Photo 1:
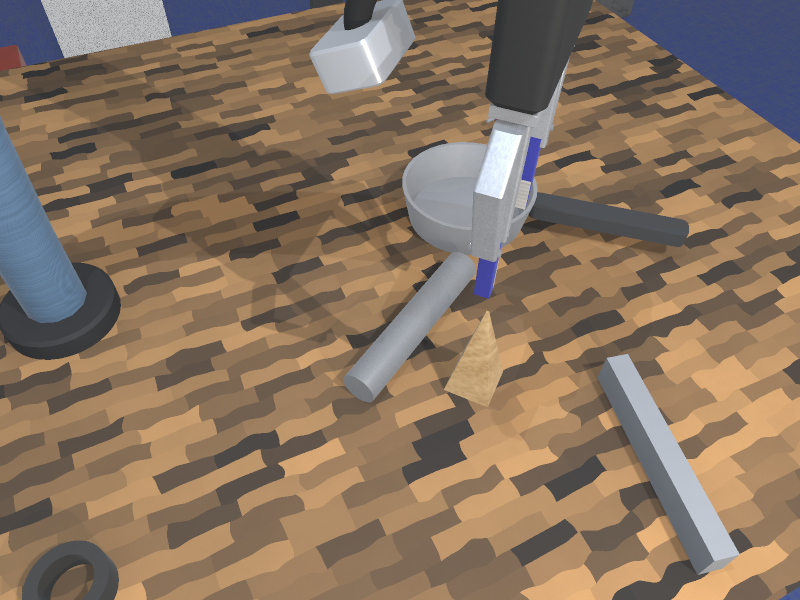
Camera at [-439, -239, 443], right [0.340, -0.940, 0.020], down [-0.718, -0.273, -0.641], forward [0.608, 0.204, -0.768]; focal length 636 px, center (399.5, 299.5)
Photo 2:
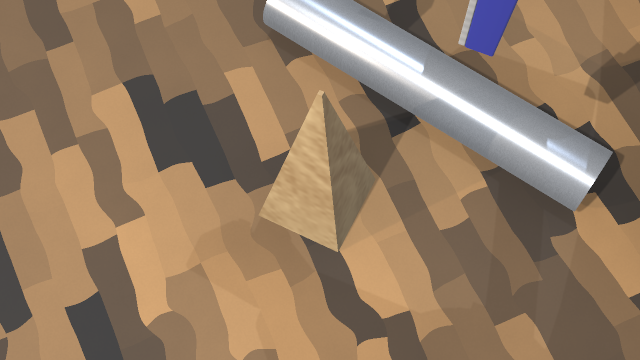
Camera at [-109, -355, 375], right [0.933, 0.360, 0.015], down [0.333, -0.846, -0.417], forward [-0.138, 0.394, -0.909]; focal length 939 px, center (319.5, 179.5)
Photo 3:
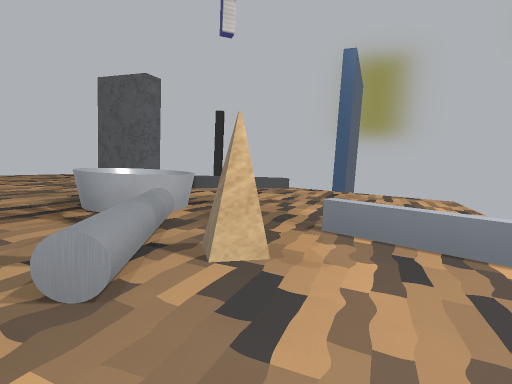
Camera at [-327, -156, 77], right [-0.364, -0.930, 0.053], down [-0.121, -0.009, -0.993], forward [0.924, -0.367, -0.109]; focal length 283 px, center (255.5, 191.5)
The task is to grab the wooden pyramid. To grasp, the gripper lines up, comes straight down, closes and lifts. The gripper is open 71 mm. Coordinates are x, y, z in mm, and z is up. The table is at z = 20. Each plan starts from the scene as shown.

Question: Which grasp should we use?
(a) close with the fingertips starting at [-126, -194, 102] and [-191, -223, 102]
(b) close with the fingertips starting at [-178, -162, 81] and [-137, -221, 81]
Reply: (a)
